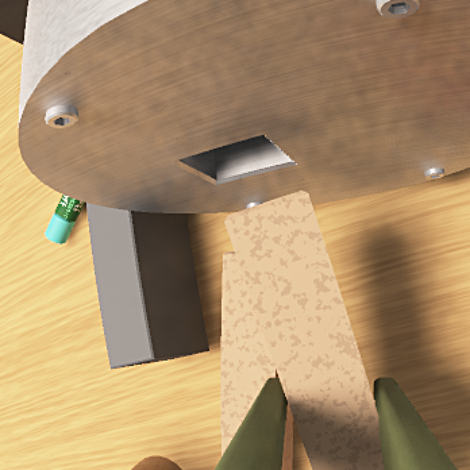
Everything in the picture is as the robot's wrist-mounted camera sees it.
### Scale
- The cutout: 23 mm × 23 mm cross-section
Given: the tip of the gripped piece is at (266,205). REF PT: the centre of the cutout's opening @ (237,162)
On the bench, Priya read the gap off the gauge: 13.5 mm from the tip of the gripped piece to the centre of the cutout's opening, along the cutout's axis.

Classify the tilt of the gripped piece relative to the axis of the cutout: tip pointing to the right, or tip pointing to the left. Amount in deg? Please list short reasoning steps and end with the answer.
Tip at (266,205)
50 mm back along its center line: (328,388)
If it were straight, that would be at (293,404)
The difference has a component of 39.2 px to the right
At about 3.92 px/mm, that's 39.2 / 3.92 = 10.0 mm
Its back end leans asin(10.0 / 50) = 12° that way, so its tip points to the left
So: left, 12 deg
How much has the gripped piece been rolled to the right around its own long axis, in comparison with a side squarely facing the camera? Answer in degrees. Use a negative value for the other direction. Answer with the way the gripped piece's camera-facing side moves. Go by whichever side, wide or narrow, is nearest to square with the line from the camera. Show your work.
Across its tip, its midline runs from (232,217) to (301,193)
Square to the camera, that would run from (232,216) to (301,193)
So it's rolled about 2° to the left
So: -2
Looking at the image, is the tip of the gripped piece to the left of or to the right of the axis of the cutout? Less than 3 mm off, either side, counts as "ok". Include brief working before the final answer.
Tip at (266,205), cutout at (237,162)
Gap along the axis ≈ 13.5 mm
Pushed straight in, it lands at (260,155)
Its miss has a component of 24.4 px to the right
Scale that way ≈ 3.93 px/mm
Offset = 24.4 / 3.93 = 6.2 mm
So: right
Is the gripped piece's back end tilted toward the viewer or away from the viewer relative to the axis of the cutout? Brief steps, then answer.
If it were straight, the gripped piece would be seen about 74° from end-on
It's seen about 85° from end-on
Its back end leans 85 - 74 = 11° away from the viewer, so its tip points toward the viewer
So: away
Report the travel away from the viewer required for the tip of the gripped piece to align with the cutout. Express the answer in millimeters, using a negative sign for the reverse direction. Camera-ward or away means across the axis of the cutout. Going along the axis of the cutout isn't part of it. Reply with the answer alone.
2.7
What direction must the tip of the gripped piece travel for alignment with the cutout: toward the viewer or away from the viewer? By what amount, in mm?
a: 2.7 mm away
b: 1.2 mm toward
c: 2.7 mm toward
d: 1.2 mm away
a
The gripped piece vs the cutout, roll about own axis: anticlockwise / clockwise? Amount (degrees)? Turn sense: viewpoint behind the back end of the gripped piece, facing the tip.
clockwise, 16 deg
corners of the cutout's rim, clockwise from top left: (175,162), (261,137), (293,164), (217,183)
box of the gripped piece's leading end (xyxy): [228, 190, 301, 218]
